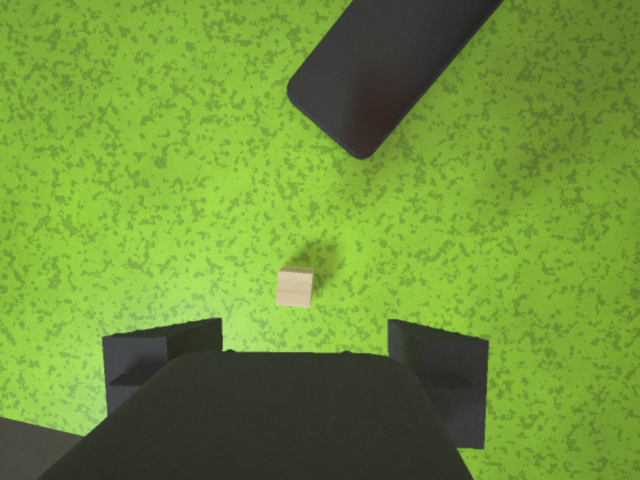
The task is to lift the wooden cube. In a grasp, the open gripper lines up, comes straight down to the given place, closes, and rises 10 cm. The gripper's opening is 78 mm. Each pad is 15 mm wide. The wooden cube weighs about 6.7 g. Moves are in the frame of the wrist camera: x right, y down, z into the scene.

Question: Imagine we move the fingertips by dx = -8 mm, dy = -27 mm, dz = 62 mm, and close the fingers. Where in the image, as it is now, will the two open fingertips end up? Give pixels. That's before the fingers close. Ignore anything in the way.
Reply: (242, 264) and (353, 264)

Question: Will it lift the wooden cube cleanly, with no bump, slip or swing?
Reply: Yes

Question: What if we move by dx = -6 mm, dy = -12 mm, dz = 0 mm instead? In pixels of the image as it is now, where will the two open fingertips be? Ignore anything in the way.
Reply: (209, 307) and (374, 308)

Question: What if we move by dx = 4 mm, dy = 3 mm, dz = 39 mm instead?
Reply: (252, 317) and (379, 318)

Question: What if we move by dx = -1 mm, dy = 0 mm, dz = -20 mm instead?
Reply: (202, 349) and (397, 352)

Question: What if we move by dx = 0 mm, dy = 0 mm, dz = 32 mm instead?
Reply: (241, 314) and (373, 315)

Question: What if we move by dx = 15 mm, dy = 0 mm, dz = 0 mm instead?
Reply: (254, 333) and (419, 334)

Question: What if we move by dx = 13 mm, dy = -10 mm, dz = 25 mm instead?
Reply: (261, 300) and (400, 301)

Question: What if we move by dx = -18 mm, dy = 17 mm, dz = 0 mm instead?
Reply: (184, 367) and (348, 370)

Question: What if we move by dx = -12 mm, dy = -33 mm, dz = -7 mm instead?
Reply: (190, 265) and (363, 265)
